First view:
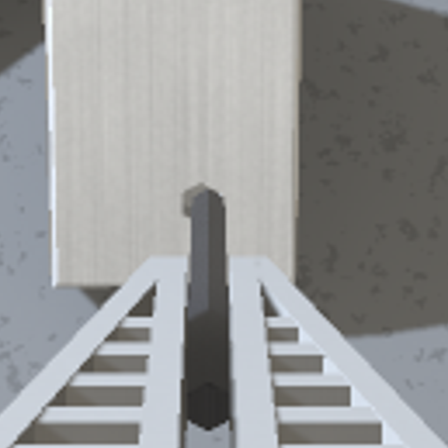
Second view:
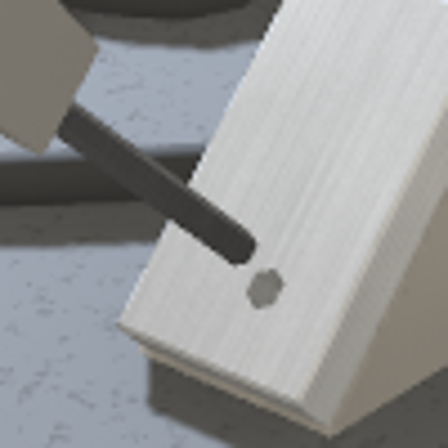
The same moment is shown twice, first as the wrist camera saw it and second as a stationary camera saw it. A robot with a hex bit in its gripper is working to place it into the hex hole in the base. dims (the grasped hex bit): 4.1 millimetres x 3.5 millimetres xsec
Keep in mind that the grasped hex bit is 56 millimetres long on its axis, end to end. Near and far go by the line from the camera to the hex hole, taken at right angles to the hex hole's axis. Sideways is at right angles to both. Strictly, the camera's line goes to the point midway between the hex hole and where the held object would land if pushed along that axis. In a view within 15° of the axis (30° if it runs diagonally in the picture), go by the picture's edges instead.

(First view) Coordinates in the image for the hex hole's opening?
(200, 203)
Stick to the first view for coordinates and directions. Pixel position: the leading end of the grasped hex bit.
(208, 205)
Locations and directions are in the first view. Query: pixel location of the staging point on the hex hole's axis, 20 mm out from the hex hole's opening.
(205, 257)
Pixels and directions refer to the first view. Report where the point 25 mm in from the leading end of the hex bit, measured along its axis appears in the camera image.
(208, 278)
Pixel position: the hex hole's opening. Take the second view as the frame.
(265, 288)
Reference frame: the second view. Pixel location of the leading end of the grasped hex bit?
(243, 249)
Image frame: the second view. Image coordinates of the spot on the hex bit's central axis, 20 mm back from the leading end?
(141, 175)
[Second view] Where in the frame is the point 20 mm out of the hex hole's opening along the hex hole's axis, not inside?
(170, 218)
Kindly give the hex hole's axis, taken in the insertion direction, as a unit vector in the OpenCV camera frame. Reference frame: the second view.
[0.48, 0.53, 0.70]
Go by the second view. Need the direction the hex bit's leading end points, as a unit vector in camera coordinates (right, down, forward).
[0.50, 0.54, 0.68]
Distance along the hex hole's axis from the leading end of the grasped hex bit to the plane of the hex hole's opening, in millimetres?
7.3 mm
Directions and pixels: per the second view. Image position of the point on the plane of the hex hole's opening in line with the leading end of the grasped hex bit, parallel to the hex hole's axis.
(277, 275)
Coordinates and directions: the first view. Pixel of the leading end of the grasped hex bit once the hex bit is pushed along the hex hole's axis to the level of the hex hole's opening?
(206, 187)
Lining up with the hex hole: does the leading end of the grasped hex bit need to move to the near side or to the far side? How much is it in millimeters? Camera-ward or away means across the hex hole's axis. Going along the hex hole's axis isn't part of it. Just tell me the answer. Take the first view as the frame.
Far side, 1.8 mm
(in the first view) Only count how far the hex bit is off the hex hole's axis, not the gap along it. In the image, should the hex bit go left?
Yes
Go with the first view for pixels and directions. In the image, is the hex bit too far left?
No
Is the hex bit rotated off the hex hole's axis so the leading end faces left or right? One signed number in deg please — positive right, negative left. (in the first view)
2
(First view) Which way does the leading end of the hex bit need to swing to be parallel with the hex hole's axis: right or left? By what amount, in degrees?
Left, 2°
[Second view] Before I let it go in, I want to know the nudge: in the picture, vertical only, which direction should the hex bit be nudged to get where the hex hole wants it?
Down
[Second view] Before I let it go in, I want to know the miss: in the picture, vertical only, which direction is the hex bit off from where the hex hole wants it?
Up
